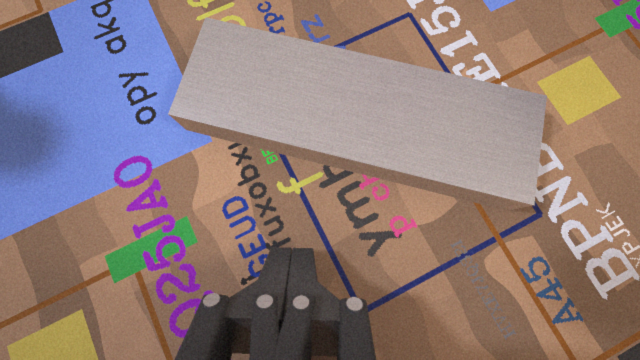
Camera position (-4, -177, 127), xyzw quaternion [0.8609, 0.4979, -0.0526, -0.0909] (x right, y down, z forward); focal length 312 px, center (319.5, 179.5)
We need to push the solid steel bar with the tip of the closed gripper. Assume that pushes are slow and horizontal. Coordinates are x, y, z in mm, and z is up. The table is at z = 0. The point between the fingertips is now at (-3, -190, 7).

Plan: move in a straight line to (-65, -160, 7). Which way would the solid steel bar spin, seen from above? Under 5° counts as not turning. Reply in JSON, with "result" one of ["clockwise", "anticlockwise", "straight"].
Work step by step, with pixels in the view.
The push goes from (292, 264) to (282, 95).
In the view, it goes mostly up.
The center of mass is at (356, 113).
The push's line passes left of the center of mass.
Pushing up, left of the center of mass, turns it clockwise.
Answer: {"result": "clockwise"}

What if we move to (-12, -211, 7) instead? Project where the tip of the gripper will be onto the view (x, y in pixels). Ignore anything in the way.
(230, 272)

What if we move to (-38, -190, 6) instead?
(249, 185)

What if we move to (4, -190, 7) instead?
(302, 282)
